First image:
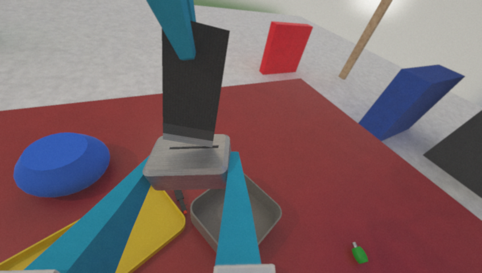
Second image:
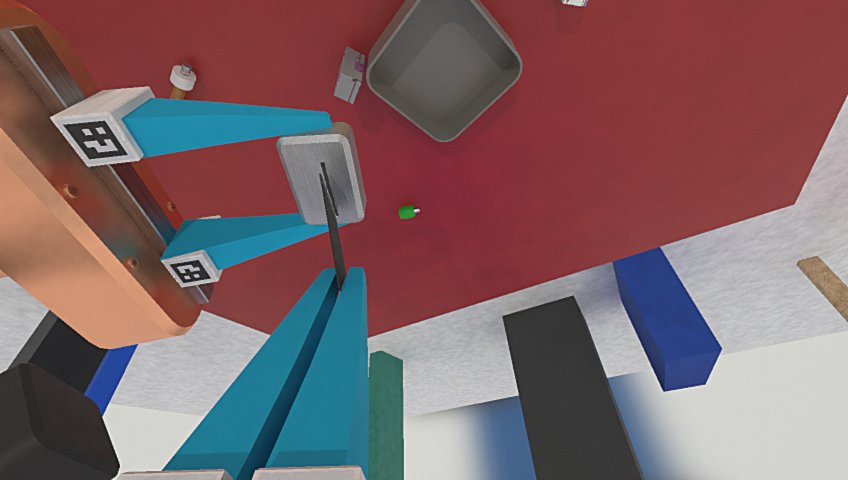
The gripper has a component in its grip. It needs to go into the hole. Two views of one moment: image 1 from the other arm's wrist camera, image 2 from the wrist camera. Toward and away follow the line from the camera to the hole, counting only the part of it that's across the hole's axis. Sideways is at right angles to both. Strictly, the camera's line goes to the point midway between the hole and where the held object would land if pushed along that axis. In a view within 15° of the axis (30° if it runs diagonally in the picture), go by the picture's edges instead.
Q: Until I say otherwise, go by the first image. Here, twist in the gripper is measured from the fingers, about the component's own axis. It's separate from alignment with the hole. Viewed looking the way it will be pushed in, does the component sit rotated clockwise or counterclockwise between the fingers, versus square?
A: clockwise
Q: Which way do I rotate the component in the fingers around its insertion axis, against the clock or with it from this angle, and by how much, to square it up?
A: Against the clock, 3°
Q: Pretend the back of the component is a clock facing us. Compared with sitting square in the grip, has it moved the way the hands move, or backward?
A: It has moved the way the hands move, 3°.
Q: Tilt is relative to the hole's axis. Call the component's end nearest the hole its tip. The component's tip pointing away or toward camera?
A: toward
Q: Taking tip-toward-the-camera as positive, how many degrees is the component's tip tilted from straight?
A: 6 degrees
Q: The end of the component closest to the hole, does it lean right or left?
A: It leans left.
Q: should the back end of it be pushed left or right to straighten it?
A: left
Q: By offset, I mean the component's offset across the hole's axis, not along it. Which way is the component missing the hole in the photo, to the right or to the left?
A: It's missing it to the left.
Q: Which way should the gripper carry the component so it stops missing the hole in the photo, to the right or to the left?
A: It should carry it to the right.
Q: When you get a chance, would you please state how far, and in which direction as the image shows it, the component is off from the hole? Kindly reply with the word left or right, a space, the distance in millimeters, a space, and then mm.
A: left 2.1 mm
